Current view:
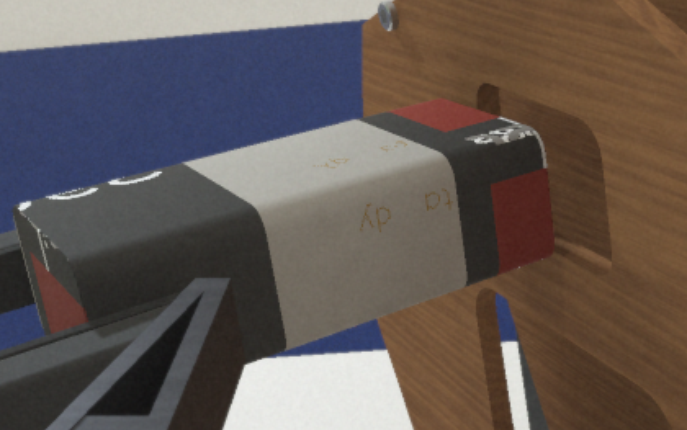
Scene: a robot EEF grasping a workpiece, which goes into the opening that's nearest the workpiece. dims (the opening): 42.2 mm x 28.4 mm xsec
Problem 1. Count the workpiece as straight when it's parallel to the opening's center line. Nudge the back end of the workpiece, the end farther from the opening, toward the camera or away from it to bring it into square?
Away from it
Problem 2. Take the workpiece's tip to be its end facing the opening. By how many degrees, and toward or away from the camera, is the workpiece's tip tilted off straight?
4 degrees, away from the camera.
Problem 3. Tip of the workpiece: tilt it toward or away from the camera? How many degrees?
Toward, 4°
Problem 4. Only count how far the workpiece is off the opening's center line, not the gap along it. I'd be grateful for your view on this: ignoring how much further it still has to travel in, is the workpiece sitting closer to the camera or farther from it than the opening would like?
farther
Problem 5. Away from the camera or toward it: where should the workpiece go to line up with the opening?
Toward it
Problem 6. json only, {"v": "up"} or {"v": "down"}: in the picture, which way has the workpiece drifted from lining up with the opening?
{"v": "up"}
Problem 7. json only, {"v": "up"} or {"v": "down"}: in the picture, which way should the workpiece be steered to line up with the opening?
{"v": "down"}
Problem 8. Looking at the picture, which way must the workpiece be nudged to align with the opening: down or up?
Down
